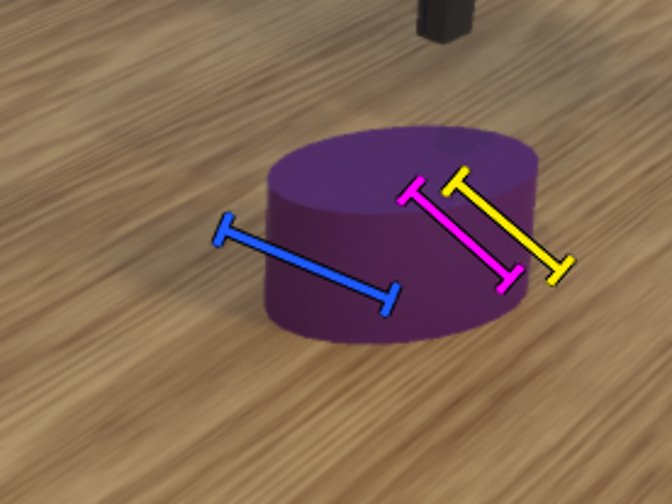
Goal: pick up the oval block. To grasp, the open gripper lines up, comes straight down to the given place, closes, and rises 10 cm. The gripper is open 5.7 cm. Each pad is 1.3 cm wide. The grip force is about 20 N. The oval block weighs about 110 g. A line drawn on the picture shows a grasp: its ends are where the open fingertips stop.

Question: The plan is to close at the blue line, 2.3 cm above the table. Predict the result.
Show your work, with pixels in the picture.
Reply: Open fingertips: (223, 229) and (390, 299)
Way in: clear.
The fingers overlap it by 1.7 cm from their tips.
They only catch its edge, so the first finger pushes it aside.
Answer: A finger catches its edge, and pushes it aside.
